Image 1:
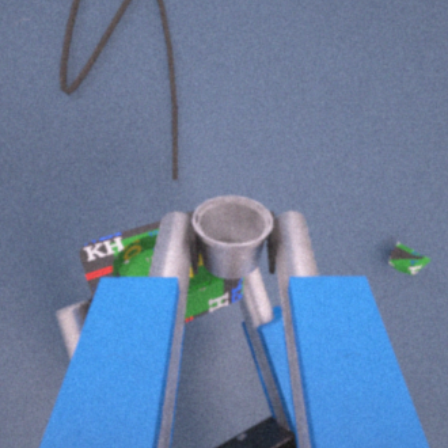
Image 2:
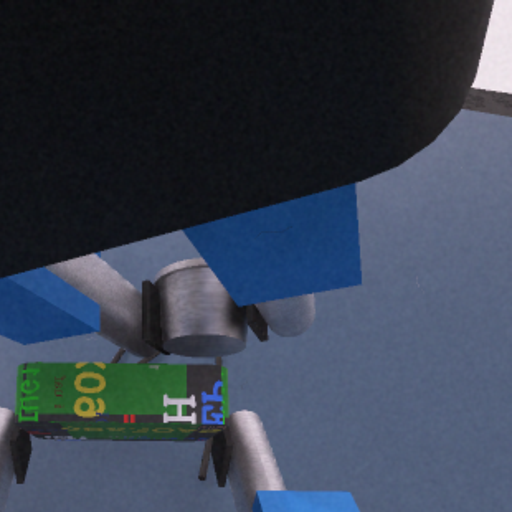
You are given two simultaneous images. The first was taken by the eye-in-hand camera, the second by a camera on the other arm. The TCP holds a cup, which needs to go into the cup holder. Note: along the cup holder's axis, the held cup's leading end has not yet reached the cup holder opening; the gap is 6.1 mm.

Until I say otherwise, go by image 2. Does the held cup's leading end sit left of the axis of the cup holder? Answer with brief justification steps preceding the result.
Leading end at (203, 346), cup holder at (113, 380)
Gap along the axis ≈ 6.1 mm
Pushed straight in, it lands at (204, 368)
Its miss has a component of 90.2 px right
Scale that way ≈ 3.42 px/mm
Offset = 90.2 / 3.42 = 26.4 mm
Final answer: No

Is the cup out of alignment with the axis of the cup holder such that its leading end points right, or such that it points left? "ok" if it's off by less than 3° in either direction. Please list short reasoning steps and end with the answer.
Leading end at (203, 346)
10 mm back along its center line: (204, 312)
If it were straight, that would be at (203, 312)
The difference has a component of 1.2 px right
At about 3.59 px/mm, that's 1.2 / 3.59 = 0.3 mm
Its back end leans asin(0.3 / 10) = 2° that way, so its leading end points left
Final answer: ok

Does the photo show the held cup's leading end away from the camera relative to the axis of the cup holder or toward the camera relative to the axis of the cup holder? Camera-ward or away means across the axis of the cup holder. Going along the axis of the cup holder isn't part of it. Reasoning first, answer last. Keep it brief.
Image 2: leading end at (203, 346), cup holder at (113, 380)
Image 1: leading end at (230, 257), cup holder at (156, 262)
Let g be the gap along the axis, d the offset away from image 2's camera, and s the offset to the right in image 2
s ≈ 26.4 mm
In image 2 it looks 9.9 mm out along the axis: 0.97 g - 0.23 d + 0.02 s = 9.9
In image 1 it looks -3.1 mm out along the axis: 0.72 g + 0.68 d + 0.11 s = -3.1
Solving: g = 6.0 mm, d = -15.2 mm
Final answer: Toward
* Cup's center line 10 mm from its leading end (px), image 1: (231, 238)
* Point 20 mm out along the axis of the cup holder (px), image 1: (150, 224)
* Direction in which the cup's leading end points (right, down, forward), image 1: [-0.05, 0.80, 0.60]
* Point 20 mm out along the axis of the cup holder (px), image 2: (114, 319)
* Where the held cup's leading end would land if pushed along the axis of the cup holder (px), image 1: (230, 268)
